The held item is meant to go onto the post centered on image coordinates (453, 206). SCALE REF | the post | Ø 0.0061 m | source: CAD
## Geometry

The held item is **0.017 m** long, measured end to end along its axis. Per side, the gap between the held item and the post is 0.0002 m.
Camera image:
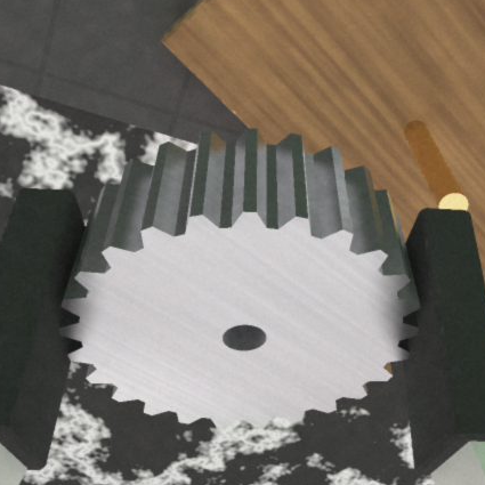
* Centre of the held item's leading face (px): (246, 250)
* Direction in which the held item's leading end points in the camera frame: [-0.06, -0.59, 0.80]
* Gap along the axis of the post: 20.8 mm
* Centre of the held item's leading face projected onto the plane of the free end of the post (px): (250, 188)

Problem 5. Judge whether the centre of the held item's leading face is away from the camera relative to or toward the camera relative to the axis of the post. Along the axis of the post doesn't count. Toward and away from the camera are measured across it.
Toward

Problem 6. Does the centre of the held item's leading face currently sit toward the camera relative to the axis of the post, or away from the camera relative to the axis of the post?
Toward

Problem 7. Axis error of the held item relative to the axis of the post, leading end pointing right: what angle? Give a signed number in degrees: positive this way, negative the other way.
3

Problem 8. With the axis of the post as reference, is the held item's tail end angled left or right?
Left

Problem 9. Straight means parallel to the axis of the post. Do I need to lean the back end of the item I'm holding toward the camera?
Yes.

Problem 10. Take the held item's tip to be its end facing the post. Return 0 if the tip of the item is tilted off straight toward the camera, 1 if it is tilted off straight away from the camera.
0
